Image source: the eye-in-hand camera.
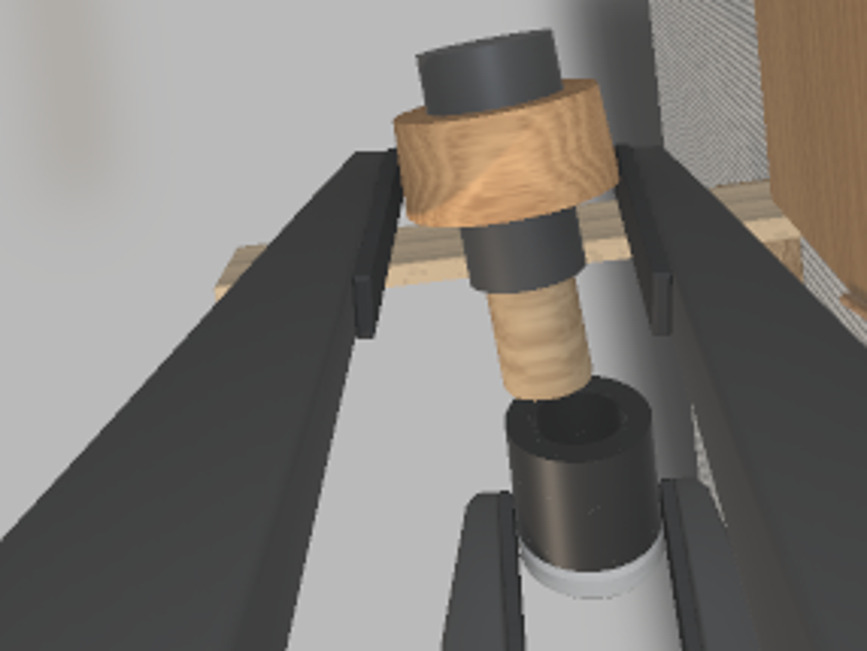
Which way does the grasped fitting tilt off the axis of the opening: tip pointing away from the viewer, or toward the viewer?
Toward
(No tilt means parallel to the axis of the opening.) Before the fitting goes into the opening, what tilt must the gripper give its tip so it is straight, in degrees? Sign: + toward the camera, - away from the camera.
-7.2°
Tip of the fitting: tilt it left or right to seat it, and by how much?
Left by 4.8°
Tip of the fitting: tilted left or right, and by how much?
Right by 4.8°
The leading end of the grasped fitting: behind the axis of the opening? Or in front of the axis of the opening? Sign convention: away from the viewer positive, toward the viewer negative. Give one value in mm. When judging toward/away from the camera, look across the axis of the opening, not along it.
-5.3
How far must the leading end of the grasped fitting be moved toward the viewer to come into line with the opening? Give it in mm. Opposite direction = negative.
-5.3
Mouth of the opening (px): (577, 415)
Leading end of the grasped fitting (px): (548, 379)
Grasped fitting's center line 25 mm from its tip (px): (519, 226)
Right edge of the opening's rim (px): (622, 411)
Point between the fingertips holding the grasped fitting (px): (508, 169)
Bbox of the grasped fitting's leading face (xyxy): [506, 360, 591, 400]
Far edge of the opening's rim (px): (574, 390)
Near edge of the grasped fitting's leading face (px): (549, 399)
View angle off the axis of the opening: 57.4°
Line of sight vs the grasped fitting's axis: 66.7°
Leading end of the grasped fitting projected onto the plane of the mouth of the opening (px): (554, 436)
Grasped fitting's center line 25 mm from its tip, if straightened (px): (532, 231)
